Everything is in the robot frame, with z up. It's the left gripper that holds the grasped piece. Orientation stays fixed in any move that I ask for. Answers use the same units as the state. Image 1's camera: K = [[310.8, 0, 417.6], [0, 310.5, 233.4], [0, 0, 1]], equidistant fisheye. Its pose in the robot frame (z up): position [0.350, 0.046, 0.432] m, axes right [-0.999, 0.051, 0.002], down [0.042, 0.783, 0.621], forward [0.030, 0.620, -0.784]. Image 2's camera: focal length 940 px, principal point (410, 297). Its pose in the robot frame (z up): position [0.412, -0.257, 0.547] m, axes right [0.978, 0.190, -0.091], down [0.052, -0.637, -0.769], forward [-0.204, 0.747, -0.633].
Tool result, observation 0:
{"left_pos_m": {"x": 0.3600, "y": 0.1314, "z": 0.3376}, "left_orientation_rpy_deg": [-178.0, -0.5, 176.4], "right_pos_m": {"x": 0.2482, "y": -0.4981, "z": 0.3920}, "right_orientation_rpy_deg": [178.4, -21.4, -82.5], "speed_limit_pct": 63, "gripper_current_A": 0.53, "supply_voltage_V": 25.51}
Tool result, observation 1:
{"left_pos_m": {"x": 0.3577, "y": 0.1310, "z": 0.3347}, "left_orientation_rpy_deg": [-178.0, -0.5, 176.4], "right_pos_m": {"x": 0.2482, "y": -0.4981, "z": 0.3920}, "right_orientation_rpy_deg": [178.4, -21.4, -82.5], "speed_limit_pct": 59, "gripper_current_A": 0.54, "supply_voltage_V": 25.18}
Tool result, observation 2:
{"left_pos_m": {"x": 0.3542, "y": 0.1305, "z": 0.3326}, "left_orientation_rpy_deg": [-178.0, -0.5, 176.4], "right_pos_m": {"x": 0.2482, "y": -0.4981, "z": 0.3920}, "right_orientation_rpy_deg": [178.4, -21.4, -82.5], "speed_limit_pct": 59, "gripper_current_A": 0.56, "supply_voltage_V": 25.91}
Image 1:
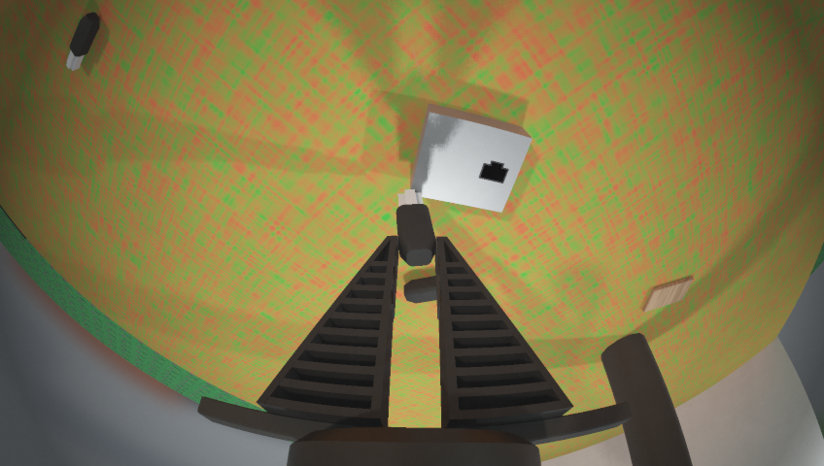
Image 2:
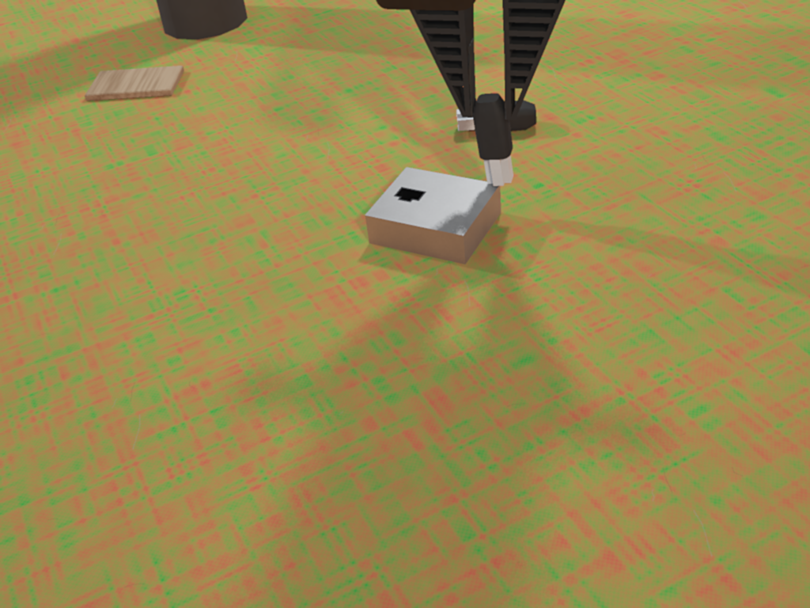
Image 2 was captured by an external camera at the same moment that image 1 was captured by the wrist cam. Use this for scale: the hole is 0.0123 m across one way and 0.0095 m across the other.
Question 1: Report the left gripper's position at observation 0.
{"x": 0.3600, "y": 0.1314, "z": 0.3376}
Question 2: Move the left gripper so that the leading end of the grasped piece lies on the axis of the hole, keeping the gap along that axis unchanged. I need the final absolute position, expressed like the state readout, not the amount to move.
{"x": 0.3113, "y": 0.1186, "z": 0.3326}
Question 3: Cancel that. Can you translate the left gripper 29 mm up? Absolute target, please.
{"x": 0.3542, "y": 0.1305, "z": 0.3616}
